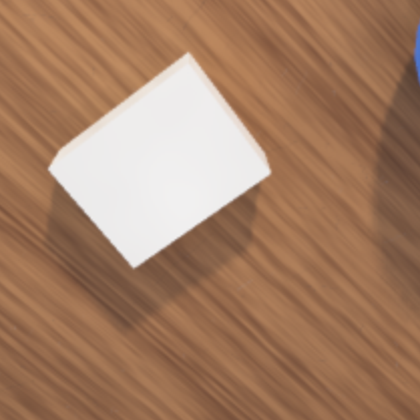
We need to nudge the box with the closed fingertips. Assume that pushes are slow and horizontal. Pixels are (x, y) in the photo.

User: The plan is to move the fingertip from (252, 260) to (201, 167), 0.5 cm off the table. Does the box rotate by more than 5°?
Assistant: Yes.
